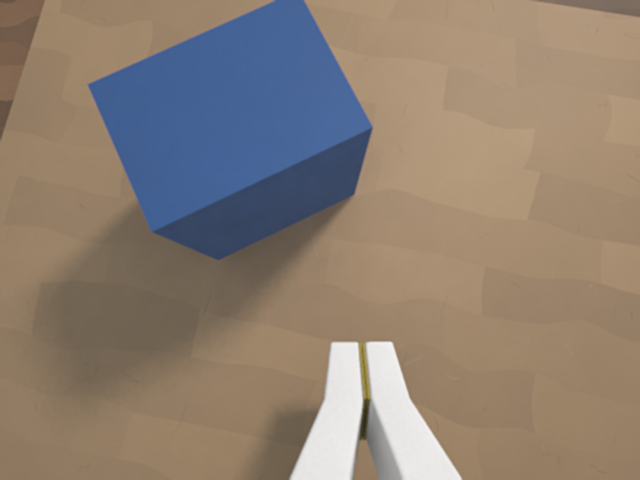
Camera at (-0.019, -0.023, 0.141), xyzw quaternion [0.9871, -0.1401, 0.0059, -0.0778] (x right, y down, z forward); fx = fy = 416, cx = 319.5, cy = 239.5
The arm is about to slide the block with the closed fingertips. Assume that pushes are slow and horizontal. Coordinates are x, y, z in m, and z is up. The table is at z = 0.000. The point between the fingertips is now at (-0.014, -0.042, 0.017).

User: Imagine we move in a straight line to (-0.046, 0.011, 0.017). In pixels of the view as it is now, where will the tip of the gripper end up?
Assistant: (207, 221)

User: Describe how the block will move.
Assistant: It slides, and turns clockwise by about 30° (seen from above).
